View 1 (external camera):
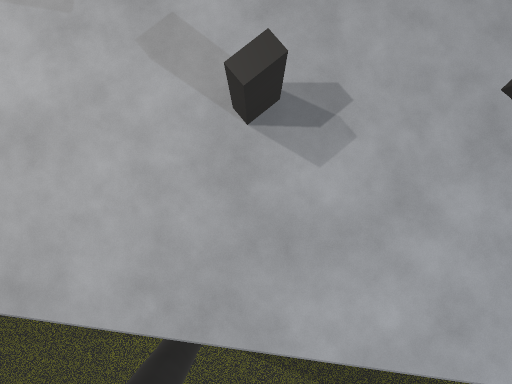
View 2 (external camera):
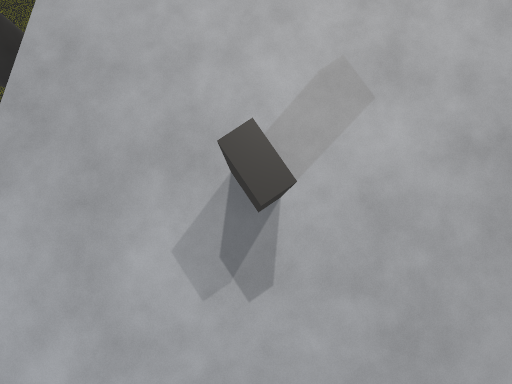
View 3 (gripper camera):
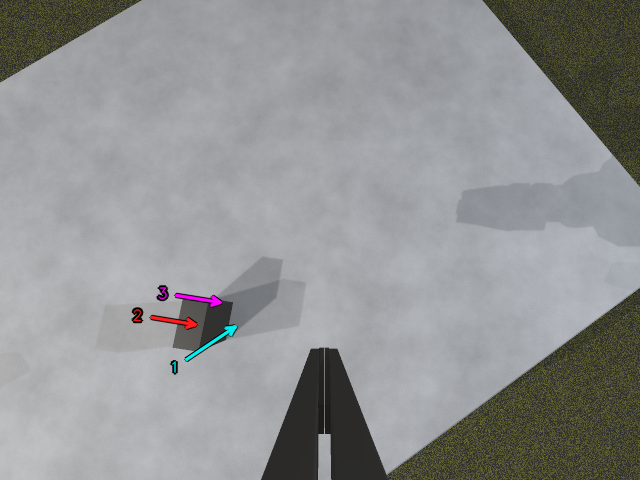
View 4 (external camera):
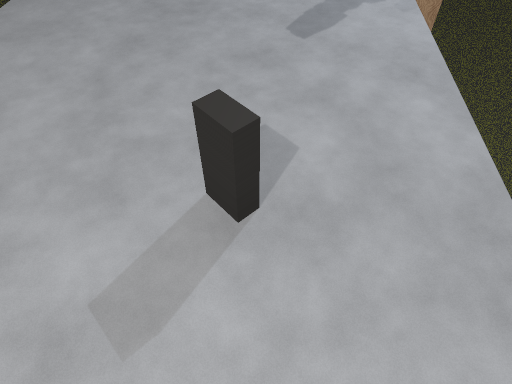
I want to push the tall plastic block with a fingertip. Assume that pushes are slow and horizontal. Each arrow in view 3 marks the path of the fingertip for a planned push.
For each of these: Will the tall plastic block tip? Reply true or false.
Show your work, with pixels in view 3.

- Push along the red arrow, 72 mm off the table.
Center of mass: (206, 321)
Path: (151, 317) to (195, 324)
The push is 72 mm up, and the edge of the base is 10 mm past the center of mass.
Tipping takes table friction over about 0.1, and most tables have more.
Answer: true
